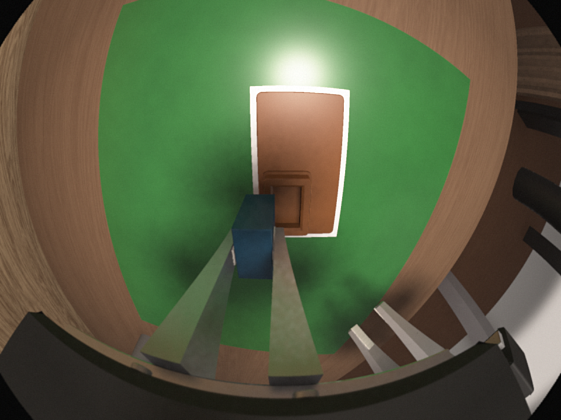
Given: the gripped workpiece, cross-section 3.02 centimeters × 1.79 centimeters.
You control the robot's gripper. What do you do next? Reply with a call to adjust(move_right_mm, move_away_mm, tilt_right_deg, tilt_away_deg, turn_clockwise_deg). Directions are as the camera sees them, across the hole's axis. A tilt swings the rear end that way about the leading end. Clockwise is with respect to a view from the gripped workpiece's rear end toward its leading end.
adjust(17.0, -1.7, 0, 0, -1)

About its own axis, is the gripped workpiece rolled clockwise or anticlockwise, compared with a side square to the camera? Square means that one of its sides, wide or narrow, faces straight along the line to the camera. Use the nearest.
Anticlockwise

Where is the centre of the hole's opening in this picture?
(287, 209)

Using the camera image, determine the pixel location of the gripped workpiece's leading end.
(261, 215)

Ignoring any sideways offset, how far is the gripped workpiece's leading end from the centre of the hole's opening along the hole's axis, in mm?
8.4 mm

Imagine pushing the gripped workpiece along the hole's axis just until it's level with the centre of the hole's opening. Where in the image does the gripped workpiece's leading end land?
(262, 210)
